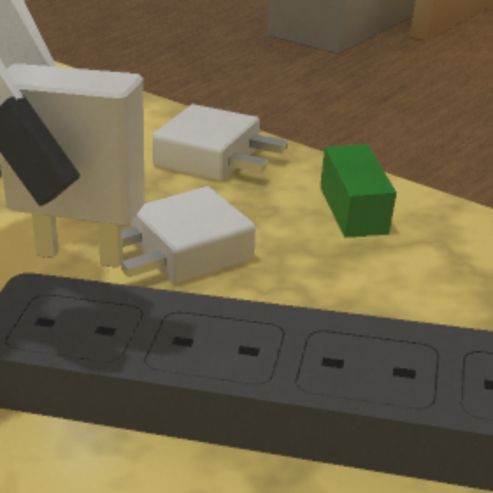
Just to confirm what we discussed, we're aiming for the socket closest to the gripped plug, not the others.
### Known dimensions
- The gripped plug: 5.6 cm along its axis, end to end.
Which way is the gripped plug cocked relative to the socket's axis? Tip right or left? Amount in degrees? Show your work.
Tip at (79, 259)
50 mm back along its center line: (67, 99)
If it were straight, that would be at (64, 101)
The difference has a component of 3.1 px right
At about 3.58 px/mm, that's 3.1 / 3.58 = 0.9 mm
Its back end leans asin(0.9 / 50) = 1° that way, so its tip points left
Answer: 1° left

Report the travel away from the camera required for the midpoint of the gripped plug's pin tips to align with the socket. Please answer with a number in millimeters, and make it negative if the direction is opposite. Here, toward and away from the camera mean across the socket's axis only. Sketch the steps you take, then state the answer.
Tip at (79, 259), socket at (74, 326)
Gap along the axis ≈ 27.2 mm
Pushed straight in, it lands at (85, 329)
Its miss has a component of 4.1 px closer to the camera
Scale that way ≈ 1.71 px/mm
Offset = 4.1 / 1.71 = 2.4 mm
Answer: 2.4

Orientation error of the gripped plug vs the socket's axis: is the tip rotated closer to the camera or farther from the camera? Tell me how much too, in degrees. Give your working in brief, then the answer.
If it were straight, the gripped plug would be seen about 59° from end-on
It's seen about 61° from end-on
Its back end leans 61 - 59 = 2° farther from the camera, so its tip points closer to the camera
Answer: 2° closer
